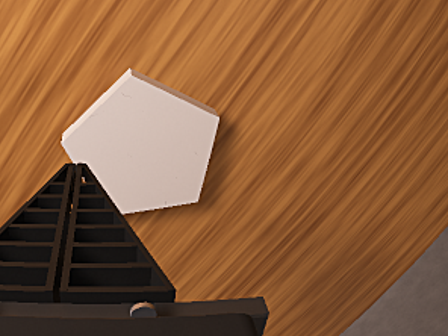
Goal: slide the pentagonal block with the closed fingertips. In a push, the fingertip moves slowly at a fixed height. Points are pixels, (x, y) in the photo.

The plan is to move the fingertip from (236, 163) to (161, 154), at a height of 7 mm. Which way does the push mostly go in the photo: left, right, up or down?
left

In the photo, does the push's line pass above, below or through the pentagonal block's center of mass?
Through it

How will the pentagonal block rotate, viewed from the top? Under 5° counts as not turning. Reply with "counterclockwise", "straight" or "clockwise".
straight
